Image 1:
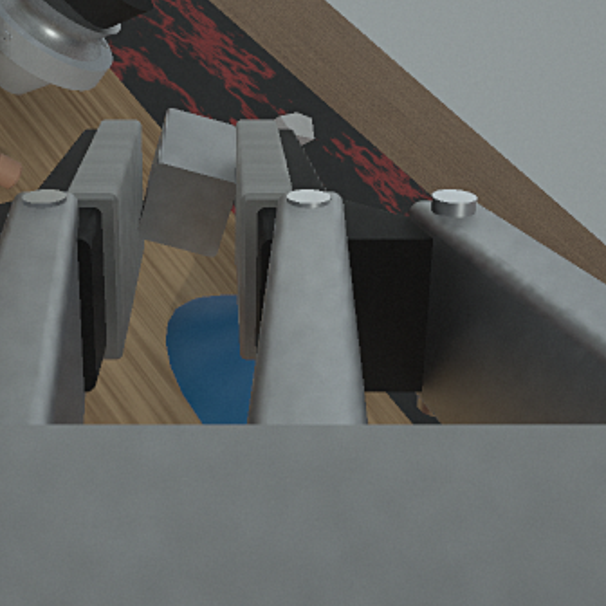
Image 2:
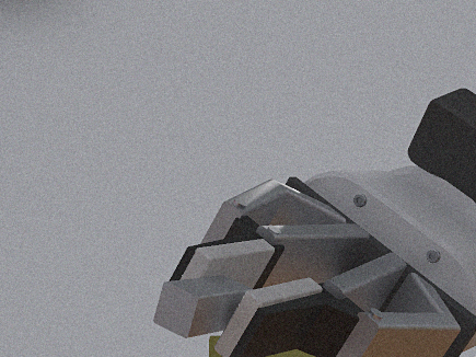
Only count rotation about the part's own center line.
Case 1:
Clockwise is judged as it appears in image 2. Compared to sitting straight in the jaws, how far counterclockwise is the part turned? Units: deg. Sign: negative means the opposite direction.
+16
